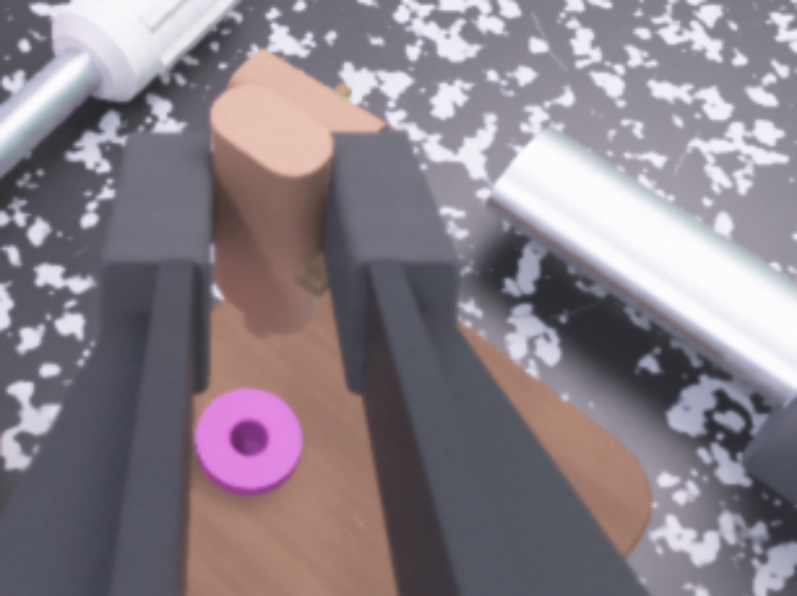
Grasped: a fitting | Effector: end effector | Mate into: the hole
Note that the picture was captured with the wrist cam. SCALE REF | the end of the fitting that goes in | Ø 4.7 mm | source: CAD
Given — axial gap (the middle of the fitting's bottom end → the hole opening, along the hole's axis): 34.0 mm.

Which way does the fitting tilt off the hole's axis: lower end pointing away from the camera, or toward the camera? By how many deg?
Toward, 2°

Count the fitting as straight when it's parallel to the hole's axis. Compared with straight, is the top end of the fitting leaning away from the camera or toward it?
Away

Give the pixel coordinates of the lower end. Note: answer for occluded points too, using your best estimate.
(263, 321)

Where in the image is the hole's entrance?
(249, 437)

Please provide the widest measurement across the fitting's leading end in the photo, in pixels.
40 px

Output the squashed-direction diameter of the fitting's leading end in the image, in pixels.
34 px

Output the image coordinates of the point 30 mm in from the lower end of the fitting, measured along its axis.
(269, 166)

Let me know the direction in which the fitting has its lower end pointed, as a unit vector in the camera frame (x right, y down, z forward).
[0.00, 0.61, 0.79]

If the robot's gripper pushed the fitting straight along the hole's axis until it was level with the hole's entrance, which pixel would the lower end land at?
(249, 438)
